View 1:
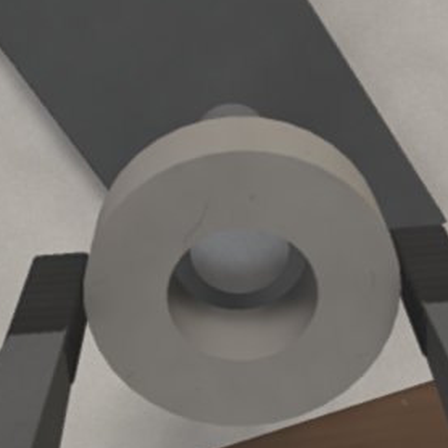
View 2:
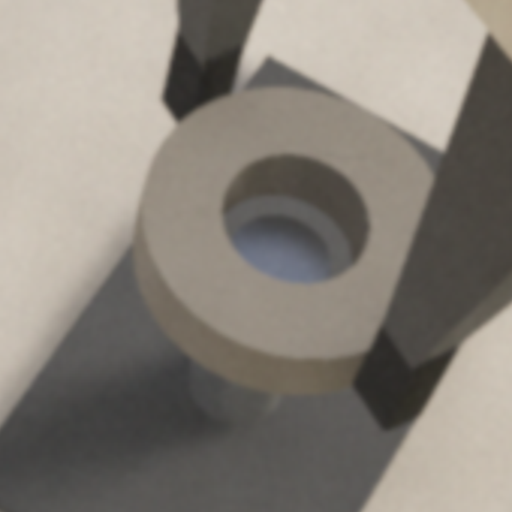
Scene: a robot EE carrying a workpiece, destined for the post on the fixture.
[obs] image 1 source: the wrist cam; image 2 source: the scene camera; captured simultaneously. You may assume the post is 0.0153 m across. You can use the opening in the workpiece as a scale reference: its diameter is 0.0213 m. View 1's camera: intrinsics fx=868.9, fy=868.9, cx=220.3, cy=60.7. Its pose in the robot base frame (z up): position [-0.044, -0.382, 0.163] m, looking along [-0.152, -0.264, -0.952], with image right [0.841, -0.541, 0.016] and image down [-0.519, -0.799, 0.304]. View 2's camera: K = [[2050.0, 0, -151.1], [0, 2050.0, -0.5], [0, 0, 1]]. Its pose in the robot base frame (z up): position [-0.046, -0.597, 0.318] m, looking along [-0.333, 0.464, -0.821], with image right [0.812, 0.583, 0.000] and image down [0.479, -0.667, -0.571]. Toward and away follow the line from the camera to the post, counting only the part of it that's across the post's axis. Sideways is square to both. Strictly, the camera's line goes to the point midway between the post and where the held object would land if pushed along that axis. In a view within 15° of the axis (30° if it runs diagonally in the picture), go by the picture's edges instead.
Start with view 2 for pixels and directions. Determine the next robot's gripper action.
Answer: It's lined up and straight, so guide it straight on.

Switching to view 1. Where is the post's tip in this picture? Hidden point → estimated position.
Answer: (239, 250)

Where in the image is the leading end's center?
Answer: (239, 250)

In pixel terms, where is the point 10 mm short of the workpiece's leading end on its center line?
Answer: (241, 286)

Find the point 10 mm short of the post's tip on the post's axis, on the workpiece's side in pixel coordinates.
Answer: (242, 285)

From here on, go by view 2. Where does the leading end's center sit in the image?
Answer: (280, 257)

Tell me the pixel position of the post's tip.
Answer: (280, 259)

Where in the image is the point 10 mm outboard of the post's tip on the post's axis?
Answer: (291, 227)

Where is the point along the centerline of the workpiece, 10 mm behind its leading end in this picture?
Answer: (292, 226)

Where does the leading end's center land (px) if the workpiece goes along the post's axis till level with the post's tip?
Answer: (280, 258)

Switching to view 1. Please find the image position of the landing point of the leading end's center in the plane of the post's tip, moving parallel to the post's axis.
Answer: (239, 249)
